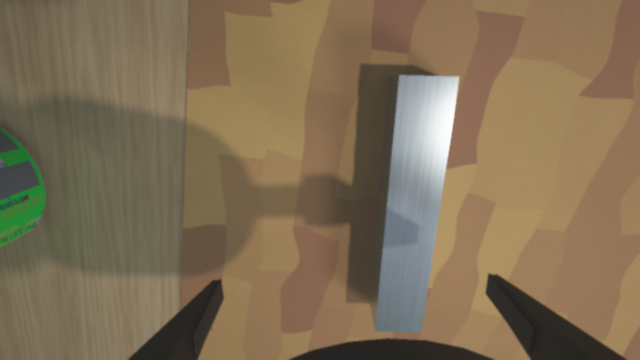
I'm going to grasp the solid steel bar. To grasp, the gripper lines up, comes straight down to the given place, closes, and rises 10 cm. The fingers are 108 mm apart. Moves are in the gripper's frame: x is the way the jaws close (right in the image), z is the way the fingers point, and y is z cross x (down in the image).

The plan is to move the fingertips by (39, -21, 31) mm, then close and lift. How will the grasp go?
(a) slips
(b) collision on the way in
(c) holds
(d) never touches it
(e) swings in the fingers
d

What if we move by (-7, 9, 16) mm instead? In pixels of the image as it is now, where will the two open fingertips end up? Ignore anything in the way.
(220, 282) and (452, 278)

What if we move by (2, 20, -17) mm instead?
(221, 359) and (506, 355)

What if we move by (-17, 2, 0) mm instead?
(183, 292) and (445, 287)

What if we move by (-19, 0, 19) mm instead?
(194, 264) and (425, 259)
